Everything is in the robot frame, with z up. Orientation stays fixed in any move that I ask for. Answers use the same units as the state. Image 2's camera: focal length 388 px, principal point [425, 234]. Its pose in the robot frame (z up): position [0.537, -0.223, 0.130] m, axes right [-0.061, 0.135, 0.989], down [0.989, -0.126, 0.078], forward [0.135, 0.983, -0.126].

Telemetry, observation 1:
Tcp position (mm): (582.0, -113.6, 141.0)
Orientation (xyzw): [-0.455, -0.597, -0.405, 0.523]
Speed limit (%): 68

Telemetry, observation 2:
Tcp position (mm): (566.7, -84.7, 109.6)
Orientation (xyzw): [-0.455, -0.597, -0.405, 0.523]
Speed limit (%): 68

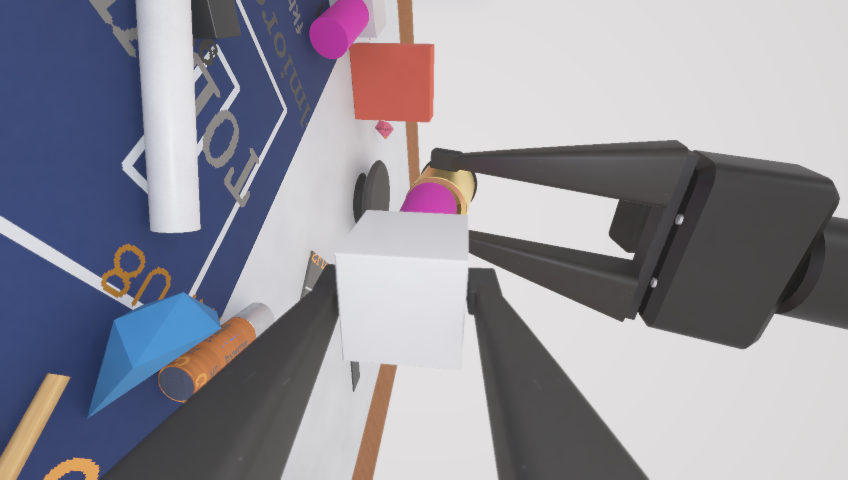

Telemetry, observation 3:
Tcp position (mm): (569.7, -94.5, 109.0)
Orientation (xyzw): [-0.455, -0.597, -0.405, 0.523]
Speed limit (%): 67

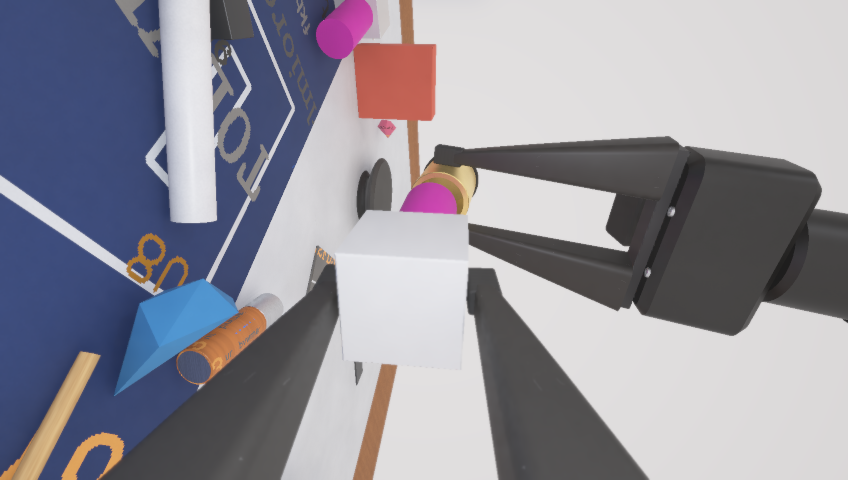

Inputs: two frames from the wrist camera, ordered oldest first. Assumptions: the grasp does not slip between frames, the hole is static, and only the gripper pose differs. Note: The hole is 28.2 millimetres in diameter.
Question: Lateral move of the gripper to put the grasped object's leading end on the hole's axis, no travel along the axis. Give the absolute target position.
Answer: (571.6, -94.0, 110.5)
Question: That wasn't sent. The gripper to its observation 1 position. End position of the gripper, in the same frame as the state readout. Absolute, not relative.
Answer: (582.0, -113.6, 141.0)
